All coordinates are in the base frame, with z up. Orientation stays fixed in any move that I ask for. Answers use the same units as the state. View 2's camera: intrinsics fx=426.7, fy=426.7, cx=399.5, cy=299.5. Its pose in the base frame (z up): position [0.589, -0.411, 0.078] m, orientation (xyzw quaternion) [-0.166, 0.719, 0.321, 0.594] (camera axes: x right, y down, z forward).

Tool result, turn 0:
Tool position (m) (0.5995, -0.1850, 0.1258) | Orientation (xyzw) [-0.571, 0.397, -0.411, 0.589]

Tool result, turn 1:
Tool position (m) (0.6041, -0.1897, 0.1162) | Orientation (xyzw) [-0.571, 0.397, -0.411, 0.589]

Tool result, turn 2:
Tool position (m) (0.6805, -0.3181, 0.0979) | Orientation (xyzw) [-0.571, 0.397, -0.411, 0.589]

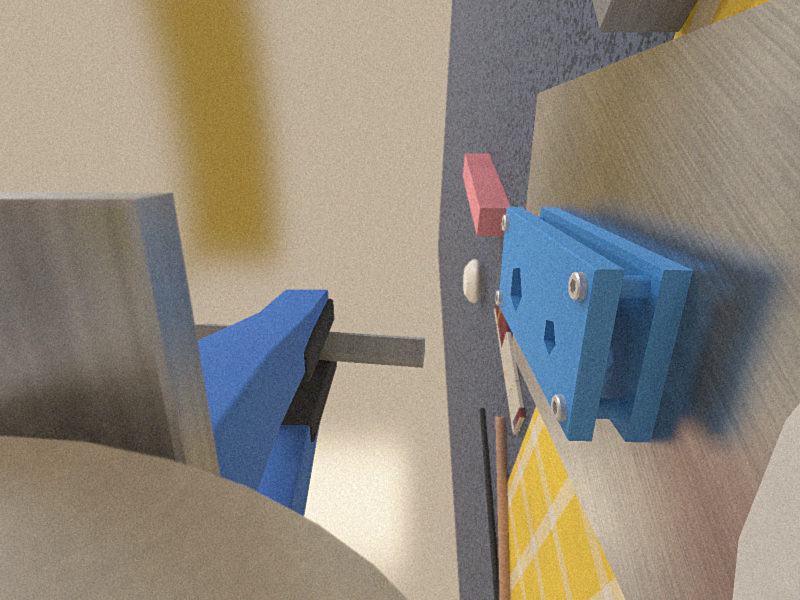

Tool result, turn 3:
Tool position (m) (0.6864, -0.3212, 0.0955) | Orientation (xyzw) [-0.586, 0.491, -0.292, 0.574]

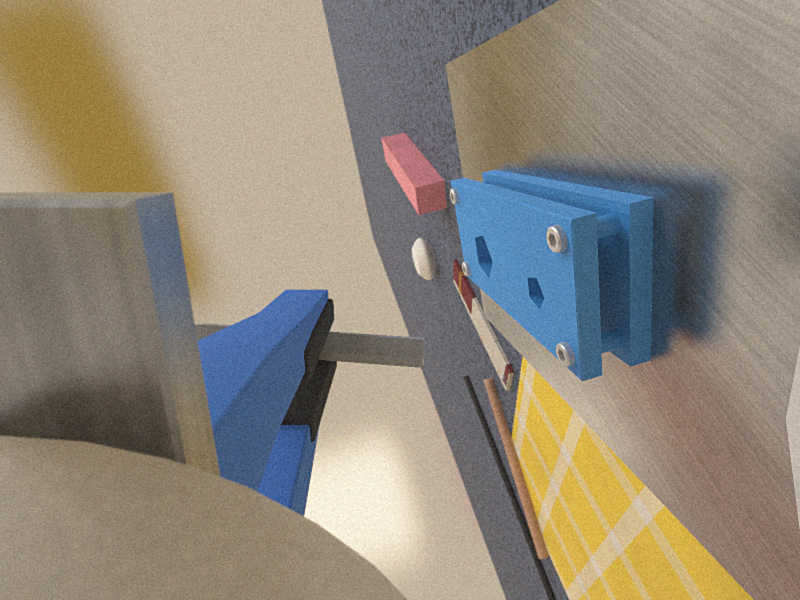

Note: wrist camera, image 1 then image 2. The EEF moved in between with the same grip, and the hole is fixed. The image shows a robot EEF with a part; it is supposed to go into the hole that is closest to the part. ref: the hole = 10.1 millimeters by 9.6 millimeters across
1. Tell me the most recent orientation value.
[-0.586, 0.491, -0.292, 0.574]
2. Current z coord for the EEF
0.0955
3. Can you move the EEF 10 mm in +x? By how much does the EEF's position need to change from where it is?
(0.0100, 0.0000, 0.0000)
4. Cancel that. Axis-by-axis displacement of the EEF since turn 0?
(0.0869, -0.1362, -0.0303)
